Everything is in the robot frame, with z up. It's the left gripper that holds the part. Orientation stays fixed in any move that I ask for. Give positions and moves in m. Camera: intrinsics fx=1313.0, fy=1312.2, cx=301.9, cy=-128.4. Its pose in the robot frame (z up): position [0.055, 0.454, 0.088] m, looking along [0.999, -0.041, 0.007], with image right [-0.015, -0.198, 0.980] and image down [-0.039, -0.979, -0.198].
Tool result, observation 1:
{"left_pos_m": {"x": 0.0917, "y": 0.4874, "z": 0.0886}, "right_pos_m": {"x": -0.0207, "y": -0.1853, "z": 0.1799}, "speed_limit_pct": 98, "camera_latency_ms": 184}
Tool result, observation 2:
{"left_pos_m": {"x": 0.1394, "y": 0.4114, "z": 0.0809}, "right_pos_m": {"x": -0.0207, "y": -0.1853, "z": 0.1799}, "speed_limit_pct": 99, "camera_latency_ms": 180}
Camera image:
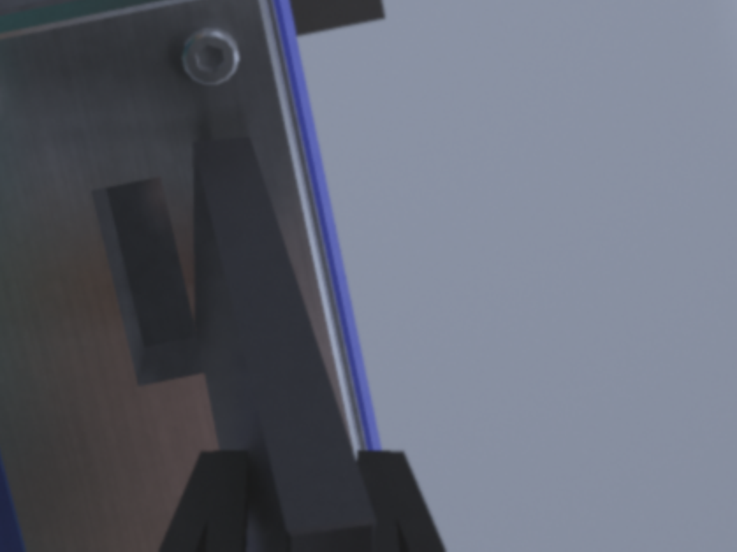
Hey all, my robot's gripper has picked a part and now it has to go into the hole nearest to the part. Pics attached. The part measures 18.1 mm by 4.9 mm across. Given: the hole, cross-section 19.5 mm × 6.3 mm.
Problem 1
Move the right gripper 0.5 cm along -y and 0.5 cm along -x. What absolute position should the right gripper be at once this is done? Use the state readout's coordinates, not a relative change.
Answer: {"x": -0.0257, "y": -0.1903, "z": 0.1799}
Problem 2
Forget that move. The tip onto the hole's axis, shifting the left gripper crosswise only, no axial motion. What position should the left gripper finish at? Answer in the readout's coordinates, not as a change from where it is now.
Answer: {"x": 0.1400, "y": 0.4068, "z": 0.0732}
